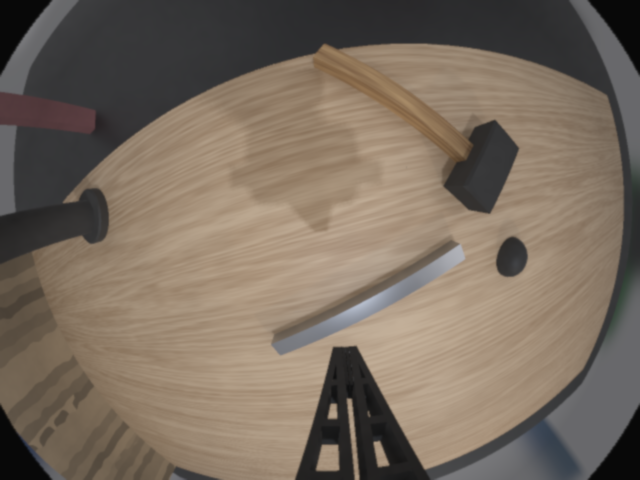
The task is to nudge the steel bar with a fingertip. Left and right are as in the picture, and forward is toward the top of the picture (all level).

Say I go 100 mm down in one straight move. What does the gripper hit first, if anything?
Nothing
